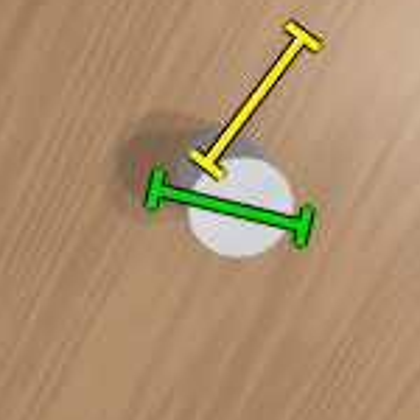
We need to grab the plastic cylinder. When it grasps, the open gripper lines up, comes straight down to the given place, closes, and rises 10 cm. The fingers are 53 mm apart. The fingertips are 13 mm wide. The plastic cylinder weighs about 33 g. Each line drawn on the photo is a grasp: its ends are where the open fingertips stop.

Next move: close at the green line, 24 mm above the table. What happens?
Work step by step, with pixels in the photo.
Open fingertips: [155, 189] and [303, 226]
Way in: clear.
The fingers overlap it by 17 mm from their tips.
Width at the pads: 33 mm
Once gripped, the pads press on it head-on.
Weight: about 33 g
Center of mass: [231, 189], 6 mm horizontally from the middle of where it's gripped
The pads can hold that.
Answer: It's held firmly, and lifts cleanly.
